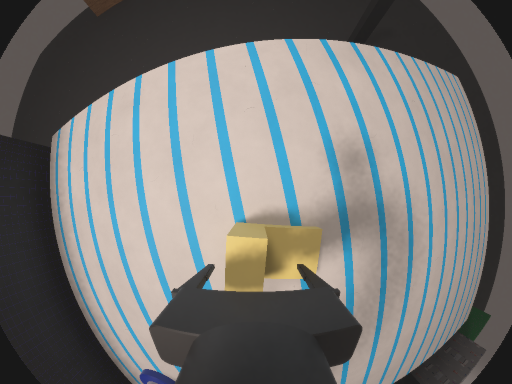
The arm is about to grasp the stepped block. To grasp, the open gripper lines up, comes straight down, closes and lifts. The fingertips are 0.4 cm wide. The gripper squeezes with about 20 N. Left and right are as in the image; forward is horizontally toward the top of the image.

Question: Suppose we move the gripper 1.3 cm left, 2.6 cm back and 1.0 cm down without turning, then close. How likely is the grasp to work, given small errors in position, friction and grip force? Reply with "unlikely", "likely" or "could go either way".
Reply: unlikely
